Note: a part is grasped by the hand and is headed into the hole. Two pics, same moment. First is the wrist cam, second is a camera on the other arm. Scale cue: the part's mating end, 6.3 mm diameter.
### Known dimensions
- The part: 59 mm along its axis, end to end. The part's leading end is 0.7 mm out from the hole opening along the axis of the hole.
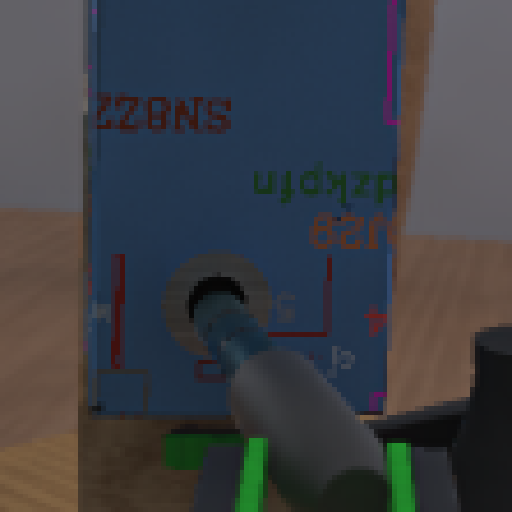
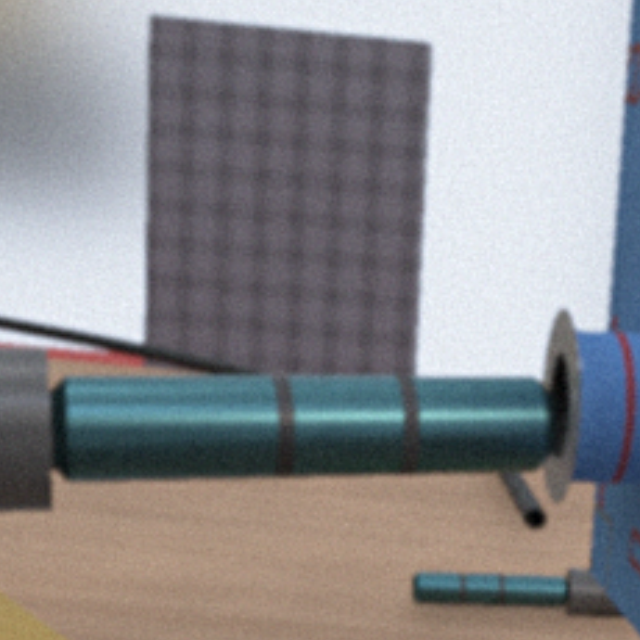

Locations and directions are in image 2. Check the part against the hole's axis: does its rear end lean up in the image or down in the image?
down
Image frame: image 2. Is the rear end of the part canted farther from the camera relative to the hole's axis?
no
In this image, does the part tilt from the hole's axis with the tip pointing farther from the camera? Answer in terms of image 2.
yes
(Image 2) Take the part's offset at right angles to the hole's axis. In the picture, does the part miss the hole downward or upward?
It misses downward in the picture.
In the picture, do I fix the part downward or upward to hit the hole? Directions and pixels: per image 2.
Fix it upward in the picture.
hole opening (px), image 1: x=217, y=304
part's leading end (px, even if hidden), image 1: x=217, y=316
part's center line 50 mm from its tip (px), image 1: x=328, y=466
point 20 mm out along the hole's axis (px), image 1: x=235, y=347
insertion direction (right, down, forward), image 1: [-0.18, -0.16, 0.97]
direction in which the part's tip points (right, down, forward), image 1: [-0.27, -0.19, 0.94]
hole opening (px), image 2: x=559, y=406
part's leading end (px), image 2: x=547, y=424
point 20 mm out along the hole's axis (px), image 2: x=239, y=392
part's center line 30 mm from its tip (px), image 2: x=49, y=429
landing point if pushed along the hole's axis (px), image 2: x=558, y=424
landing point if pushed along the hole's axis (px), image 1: x=217, y=314
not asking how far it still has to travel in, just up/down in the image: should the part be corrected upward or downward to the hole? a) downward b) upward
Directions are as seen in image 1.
b
